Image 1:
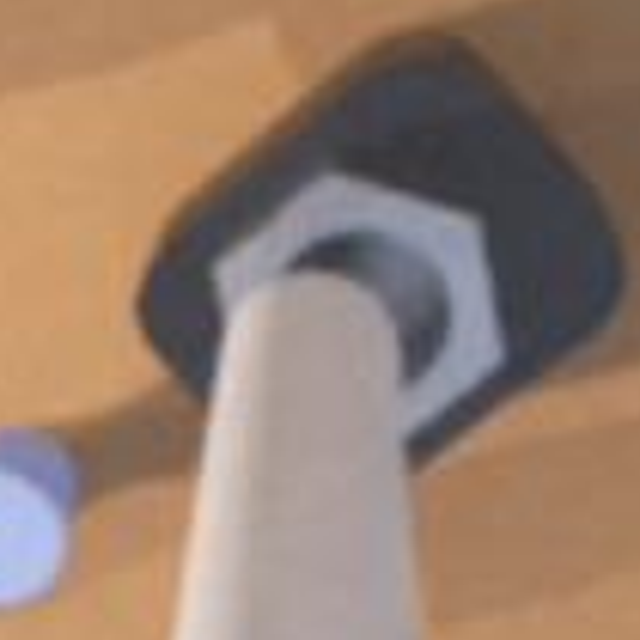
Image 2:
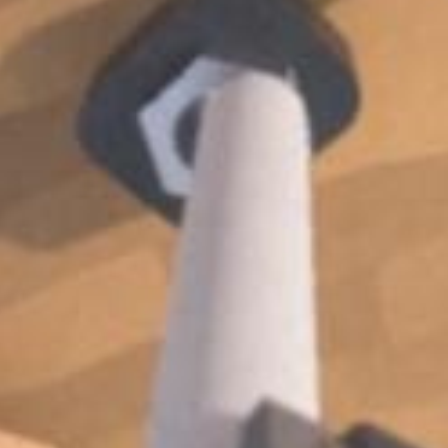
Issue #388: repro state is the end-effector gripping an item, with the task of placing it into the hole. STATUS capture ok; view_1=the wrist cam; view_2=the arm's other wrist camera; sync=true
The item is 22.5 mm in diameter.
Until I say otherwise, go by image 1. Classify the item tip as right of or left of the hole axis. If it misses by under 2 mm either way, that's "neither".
Left
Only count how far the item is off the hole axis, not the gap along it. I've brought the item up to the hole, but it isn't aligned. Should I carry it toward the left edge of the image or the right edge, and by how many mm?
The right edge, 6.1 mm
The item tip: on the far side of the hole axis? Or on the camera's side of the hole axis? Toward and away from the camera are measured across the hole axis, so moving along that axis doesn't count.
Far side
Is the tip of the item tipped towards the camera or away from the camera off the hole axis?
Towards
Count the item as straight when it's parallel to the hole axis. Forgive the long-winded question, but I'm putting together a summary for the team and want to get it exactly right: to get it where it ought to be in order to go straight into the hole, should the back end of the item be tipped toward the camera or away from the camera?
Toward
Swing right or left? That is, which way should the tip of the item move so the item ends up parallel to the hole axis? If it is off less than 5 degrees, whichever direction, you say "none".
none
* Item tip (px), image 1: (311, 351)
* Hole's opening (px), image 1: (361, 315)
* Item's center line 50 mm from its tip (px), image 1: (301, 526)
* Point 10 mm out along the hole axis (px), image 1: (360, 339)
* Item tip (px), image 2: (253, 121)
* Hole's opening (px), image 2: (225, 137)
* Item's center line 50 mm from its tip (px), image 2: (246, 224)
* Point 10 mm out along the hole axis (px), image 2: (224, 156)
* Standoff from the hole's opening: 1.8 mm
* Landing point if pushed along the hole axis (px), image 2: (253, 118)
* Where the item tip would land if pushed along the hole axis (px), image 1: (311, 347)
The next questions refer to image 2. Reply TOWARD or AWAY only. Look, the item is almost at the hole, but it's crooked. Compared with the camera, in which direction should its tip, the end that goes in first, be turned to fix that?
TOWARD
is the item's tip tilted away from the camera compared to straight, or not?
yes
